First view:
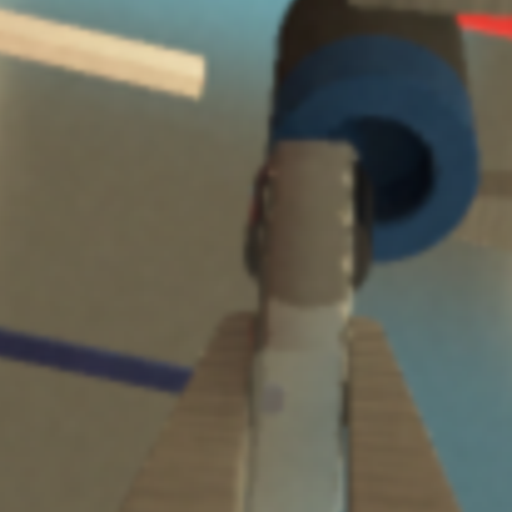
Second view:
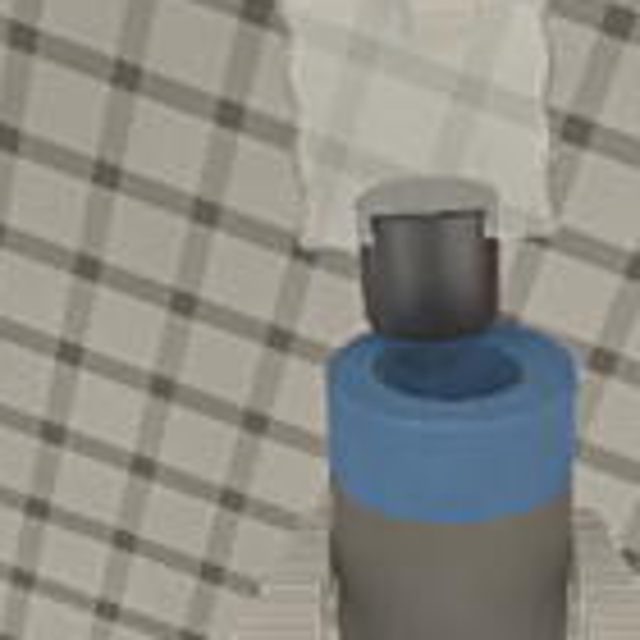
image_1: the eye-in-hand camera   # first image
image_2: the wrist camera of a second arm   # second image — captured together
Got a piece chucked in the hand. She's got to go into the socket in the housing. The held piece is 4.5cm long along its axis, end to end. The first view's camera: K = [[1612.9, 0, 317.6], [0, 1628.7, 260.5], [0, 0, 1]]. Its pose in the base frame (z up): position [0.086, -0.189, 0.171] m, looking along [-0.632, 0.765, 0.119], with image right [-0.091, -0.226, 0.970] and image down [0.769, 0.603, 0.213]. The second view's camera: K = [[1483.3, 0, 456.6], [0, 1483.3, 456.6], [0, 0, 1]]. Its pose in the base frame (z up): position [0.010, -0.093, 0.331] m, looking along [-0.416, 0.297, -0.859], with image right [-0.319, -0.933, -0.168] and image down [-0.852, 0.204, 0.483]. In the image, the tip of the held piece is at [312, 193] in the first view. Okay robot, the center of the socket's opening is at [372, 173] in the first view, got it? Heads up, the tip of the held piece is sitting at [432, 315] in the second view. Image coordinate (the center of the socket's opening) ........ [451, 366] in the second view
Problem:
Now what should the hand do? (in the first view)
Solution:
Tilt the piece's back end 2° to the near side, pivoting on its leading end. Shift the piece 7.2 mm right and 1.4 mm to the near side. Then guide it straight in.
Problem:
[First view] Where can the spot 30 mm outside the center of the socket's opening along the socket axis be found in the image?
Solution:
[376, 316]
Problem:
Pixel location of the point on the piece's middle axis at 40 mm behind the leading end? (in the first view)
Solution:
[297, 413]
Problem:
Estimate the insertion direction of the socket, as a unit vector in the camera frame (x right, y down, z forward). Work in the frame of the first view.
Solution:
[0.02, -0.53, 0.84]
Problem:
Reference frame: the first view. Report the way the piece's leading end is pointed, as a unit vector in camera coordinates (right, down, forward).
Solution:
[0.03, -0.57, 0.82]
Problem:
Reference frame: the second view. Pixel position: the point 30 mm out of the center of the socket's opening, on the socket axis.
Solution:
[449, 70]
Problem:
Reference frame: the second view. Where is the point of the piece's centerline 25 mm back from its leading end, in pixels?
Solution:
[419, 77]
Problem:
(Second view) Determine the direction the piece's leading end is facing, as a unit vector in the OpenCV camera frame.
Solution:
[0.04, 0.88, 0.48]
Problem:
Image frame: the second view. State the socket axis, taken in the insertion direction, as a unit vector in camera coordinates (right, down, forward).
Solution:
[0.00, 0.87, 0.49]
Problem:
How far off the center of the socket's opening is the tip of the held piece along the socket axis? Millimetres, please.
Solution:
2.4 mm
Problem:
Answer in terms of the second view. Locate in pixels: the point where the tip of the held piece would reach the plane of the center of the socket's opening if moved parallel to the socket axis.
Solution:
[433, 337]
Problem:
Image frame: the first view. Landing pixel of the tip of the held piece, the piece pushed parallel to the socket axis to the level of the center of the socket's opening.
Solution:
[312, 183]
